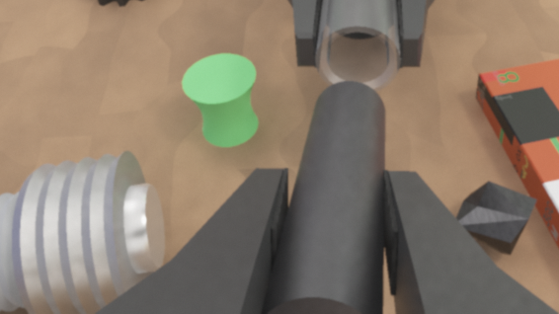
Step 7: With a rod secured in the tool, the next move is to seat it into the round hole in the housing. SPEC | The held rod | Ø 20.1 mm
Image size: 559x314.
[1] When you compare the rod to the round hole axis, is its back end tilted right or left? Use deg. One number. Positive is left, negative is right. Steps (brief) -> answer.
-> Tip at [349, 113]
50 mm back along its center line: [335, 221]
If it were straight, that would be at [343, 266]
The difference has a component of 9.0 px left
At about 4.76 px/mm, that's 9.0 / 4.76 = 1.9 mm
Its back end leans asin(1.9 / 50) = 2° that way, so its tip points right
=> 2
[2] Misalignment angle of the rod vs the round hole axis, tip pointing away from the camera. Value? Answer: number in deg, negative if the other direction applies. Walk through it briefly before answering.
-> Tip at [349, 113]
50 mm back along its center line: [335, 221]
If it were straight, that would be at [343, 266]
The difference has a component of 38.4 px toward the camera
At about 3.06 px/mm, that's 38.4 / 3.06 = 12.5 mm
Its back end leans asin(12.5 / 50) = 14° that way, so its tip points away from the camera
=> 14
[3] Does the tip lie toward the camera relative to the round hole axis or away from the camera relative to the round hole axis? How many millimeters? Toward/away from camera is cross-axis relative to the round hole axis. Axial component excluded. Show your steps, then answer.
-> Tip at [349, 113], round hole at [357, 61]
Gap along the axis ≈ 29.3 mm
Pushed straight in, it lands at [352, 53]
Its miss has a component of 8.2 px toward the camera
Scale that way ≈ 2.54 px/mm
Offset = 8.2 / 2.54 = 3.2 mm
=> toward, 3.2 mm
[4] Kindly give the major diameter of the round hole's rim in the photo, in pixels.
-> 63 px
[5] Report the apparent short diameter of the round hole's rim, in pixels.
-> 51 px
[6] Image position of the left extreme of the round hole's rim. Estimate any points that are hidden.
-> [326, 60]
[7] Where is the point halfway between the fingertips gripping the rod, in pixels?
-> [335, 195]
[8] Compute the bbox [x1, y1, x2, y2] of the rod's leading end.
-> [314, 80, 385, 145]
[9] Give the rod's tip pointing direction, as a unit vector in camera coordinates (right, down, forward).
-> [0.08, -0.34, 0.94]
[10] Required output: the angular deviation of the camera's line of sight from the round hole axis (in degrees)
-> 36 deg
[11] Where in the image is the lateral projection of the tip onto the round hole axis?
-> [355, 122]
